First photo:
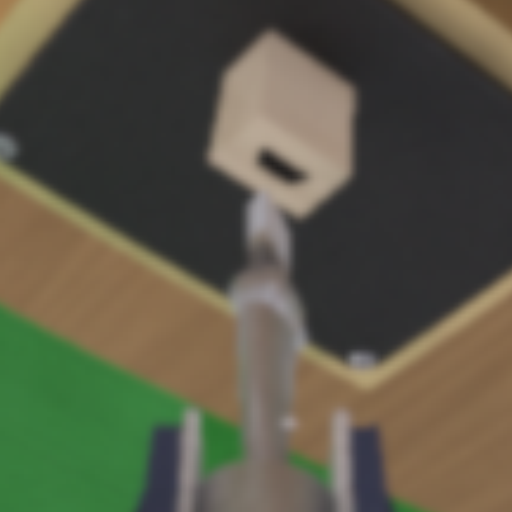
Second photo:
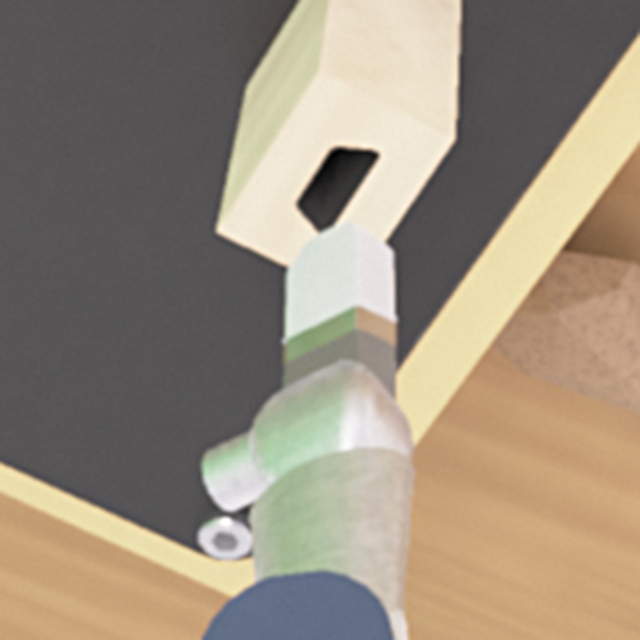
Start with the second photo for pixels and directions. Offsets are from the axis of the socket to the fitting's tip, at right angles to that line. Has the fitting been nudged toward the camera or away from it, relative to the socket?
Toward it
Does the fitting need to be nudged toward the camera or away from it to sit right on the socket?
Away from it
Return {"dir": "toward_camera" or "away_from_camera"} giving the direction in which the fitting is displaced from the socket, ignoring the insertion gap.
{"dir": "toward_camera"}
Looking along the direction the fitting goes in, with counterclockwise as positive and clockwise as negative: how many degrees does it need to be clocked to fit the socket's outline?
29°
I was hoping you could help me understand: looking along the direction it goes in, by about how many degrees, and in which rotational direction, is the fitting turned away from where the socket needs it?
29° clockwise
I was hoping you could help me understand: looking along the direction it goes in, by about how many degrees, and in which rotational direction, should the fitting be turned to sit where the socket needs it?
29° counterclockwise
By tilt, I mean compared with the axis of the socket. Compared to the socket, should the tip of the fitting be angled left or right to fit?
Right.
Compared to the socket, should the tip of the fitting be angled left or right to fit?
Right.
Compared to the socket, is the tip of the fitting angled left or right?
Left.
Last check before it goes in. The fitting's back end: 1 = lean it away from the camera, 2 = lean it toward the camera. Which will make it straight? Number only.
2
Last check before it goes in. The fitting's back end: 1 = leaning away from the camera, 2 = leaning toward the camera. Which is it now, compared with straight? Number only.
1
